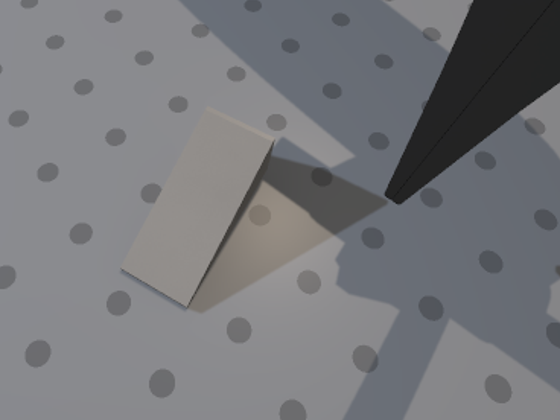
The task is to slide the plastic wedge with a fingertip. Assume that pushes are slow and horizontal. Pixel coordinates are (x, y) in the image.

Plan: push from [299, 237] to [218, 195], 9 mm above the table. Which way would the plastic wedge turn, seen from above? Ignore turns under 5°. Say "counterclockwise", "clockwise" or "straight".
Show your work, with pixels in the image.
In the image, it goes mostly left.
The center of mass is at [209, 190].
The push's line passes through the center of mass.
Pushing left, through the center of mass, slides it with almost no turn.
Answer: straight
